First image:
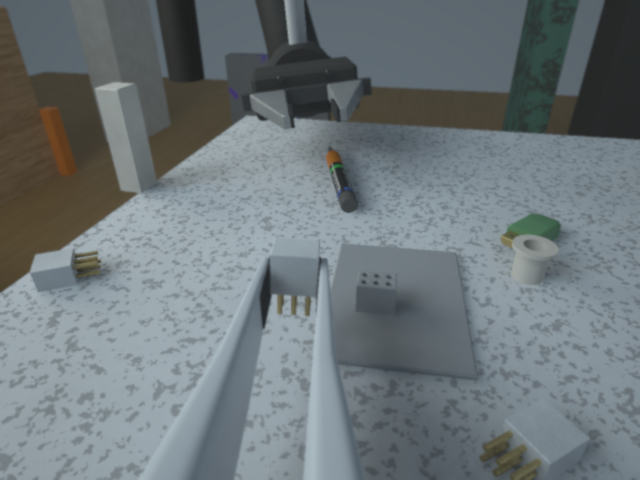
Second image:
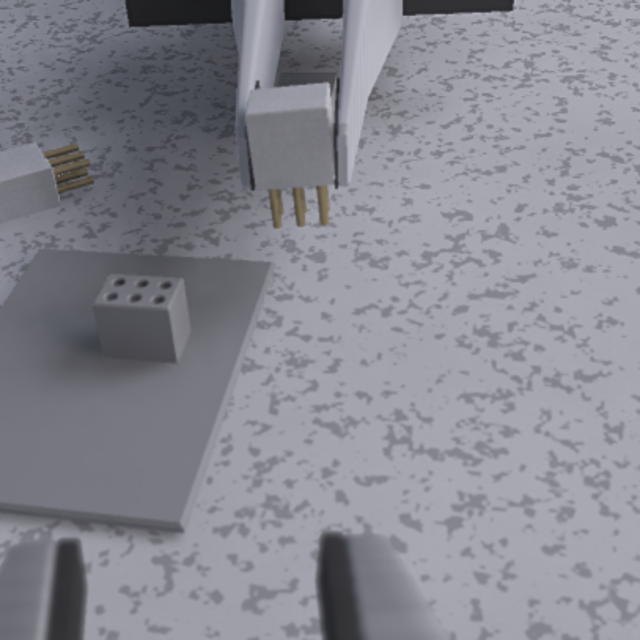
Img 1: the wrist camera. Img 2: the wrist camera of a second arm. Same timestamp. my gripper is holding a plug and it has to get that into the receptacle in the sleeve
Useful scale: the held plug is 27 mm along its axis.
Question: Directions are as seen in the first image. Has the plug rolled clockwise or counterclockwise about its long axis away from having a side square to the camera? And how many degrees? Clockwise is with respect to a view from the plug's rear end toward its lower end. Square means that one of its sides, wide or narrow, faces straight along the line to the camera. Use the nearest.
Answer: 4° clockwise
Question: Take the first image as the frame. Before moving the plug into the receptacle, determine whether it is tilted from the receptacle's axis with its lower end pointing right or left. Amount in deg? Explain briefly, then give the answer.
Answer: Lower end at (294, 309)
20 mm back along its center line: (295, 265)
If it were straight, that would be at (291, 265)
The difference has a component of 3.5 px right
At about 2.83 px/mm, that's 3.5 / 2.83 = 1.2 mm
Its rear end leans asin(1.2 / 20) = 3° that way, so its lower end points left
So: 3° left
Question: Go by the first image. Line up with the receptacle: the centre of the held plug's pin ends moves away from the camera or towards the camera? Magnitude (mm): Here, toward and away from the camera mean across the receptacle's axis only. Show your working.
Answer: The first image: lower end at (294, 309), receptacle at (377, 279)
The second image: lower end at (301, 218), receptacle at (137, 290)
Let g be the gap along the axis, d the offset away from the first image's camera, and s the offset to the right in the first image
s ≈ -32.7 mm
In the first image it looks -13.7 mm out along the axis: 0.81 g + 0.58 d + 0.06 s = -13.7
In the second image it looks 9.3 mm out along the axis: 0.83 g - 0.54 d + 0.15 s = 9.3
Solving: g = 2.1 mm, d = -23.1 mm
So: 23.1 mm away
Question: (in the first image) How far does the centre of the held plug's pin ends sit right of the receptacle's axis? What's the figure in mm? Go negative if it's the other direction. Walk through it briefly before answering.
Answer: Lower end at (294, 309), receptacle at (377, 279)
Gap along the axis ≈ 2.2 mm
Pushed straight in, it lands at (294, 313)
Its miss has a component of 82.2 px left
Scale that way ≈ 2.51 px/mm
Offset = 82.2 / 2.51 = 32.7 mm
So: -32.7
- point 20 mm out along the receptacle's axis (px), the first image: (380, 238)
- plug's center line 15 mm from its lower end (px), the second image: (294, 155)
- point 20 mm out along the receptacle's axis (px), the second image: (122, 204)
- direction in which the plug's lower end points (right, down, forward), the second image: [0.14, 0.71, 0.69]
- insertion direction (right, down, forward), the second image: [0.08, 0.72, 0.69]
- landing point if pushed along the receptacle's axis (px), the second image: (302, 227)
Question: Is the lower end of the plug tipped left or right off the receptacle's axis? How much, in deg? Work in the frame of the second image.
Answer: 4° right
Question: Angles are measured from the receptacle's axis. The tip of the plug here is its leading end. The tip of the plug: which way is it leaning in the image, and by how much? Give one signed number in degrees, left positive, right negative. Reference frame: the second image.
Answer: -4°
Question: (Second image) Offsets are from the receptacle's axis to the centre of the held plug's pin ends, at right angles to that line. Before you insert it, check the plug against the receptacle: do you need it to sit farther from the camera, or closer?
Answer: Closer
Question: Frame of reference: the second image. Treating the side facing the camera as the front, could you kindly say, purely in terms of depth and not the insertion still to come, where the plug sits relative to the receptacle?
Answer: Behind it
